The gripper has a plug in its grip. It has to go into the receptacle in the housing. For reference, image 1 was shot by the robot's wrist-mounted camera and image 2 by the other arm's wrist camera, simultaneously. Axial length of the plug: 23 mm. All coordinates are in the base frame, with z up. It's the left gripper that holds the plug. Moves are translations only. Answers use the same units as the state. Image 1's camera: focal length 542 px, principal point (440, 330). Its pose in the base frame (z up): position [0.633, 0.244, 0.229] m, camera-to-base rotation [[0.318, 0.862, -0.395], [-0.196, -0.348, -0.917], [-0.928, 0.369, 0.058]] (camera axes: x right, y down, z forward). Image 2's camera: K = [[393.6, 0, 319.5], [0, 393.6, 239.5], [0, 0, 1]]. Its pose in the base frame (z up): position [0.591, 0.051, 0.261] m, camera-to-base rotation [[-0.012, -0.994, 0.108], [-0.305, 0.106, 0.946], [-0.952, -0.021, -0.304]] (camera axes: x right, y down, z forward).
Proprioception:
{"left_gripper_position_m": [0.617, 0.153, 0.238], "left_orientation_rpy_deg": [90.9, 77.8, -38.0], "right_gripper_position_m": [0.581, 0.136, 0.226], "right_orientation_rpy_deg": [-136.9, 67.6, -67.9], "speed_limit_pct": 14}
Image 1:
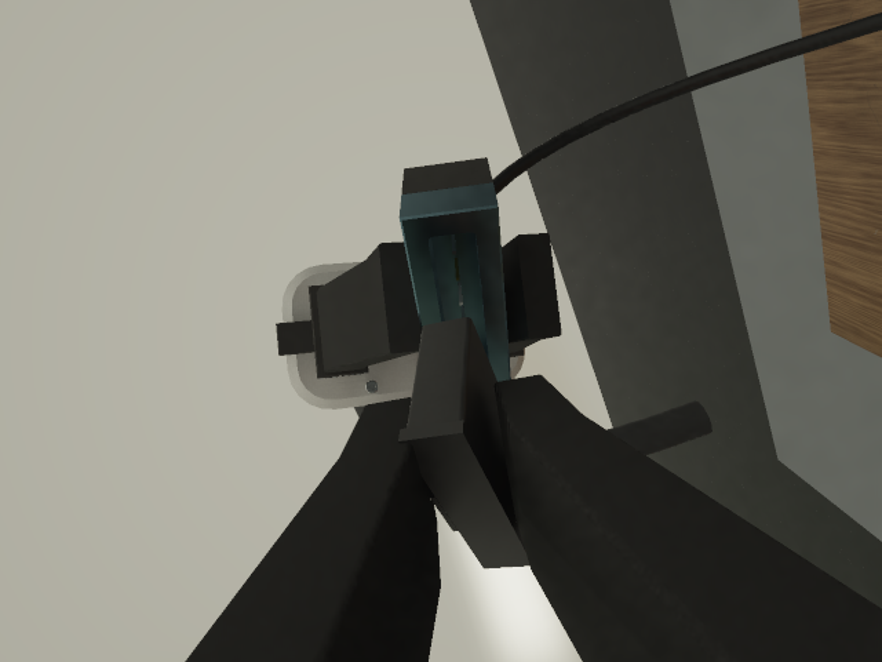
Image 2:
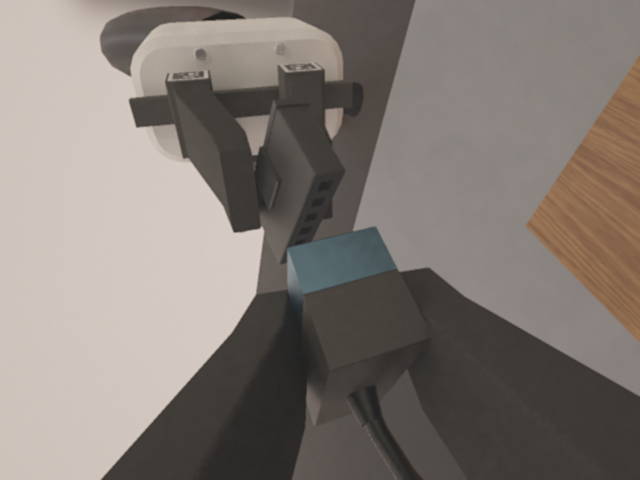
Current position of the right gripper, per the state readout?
[0.581, 0.136, 0.226]
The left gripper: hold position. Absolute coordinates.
[0.617, 0.153, 0.238]
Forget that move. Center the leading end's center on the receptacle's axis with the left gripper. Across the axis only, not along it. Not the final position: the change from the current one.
[-0.002, 0.004, 0.001]
